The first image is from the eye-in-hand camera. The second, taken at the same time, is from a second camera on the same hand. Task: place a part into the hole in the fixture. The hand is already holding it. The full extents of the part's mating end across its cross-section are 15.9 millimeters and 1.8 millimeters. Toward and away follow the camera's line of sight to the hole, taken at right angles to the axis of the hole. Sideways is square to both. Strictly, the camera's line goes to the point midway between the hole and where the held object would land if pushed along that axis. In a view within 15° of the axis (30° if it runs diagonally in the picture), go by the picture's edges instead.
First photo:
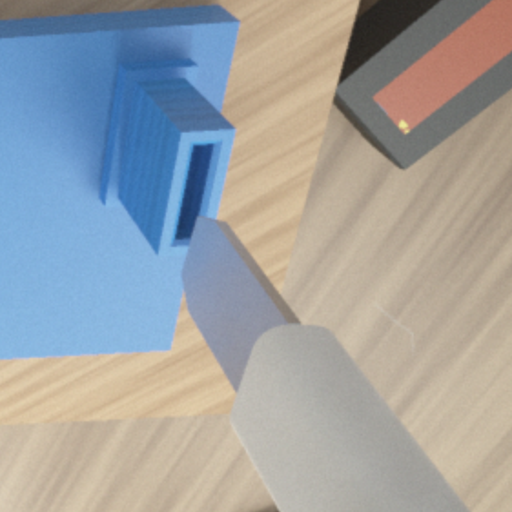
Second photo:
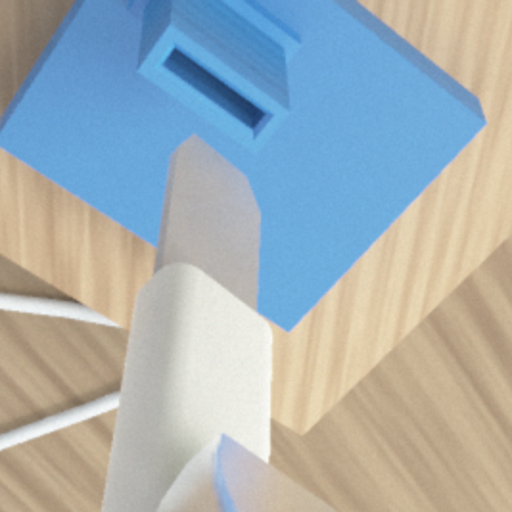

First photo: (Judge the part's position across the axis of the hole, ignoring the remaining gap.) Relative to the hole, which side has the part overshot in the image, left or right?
Left
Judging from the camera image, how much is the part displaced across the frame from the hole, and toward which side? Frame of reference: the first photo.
5 mm toward the left
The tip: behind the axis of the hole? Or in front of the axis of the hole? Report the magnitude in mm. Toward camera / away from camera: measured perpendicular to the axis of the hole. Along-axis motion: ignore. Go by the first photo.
0 mm
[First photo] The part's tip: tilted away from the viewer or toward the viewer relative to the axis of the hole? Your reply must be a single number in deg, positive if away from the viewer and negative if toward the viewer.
3
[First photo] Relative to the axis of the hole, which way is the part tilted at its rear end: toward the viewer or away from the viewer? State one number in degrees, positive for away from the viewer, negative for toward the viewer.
-3
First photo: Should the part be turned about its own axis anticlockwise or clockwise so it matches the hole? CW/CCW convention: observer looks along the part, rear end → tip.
anticlockwise
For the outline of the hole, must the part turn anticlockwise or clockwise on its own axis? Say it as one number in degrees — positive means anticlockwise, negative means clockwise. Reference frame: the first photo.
5
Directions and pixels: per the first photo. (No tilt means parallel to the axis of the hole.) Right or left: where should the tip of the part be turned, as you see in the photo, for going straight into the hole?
left
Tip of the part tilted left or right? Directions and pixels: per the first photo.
Right
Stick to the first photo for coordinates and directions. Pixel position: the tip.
(191, 245)
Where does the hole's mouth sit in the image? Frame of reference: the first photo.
(195, 195)
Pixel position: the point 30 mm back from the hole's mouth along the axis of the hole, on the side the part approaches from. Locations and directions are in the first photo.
(266, 281)
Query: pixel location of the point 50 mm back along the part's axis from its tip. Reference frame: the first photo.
(307, 420)
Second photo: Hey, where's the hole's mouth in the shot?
(214, 92)
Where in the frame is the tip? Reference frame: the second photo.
(218, 157)
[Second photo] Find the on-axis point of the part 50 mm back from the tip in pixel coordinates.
(199, 364)
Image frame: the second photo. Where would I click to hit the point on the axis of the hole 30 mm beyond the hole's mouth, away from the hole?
(213, 188)
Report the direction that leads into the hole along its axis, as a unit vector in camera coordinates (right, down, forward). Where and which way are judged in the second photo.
[0.03, -0.70, 0.71]
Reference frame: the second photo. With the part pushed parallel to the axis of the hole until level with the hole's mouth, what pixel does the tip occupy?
(218, 123)
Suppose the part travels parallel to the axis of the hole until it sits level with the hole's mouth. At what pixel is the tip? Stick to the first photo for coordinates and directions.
(169, 215)
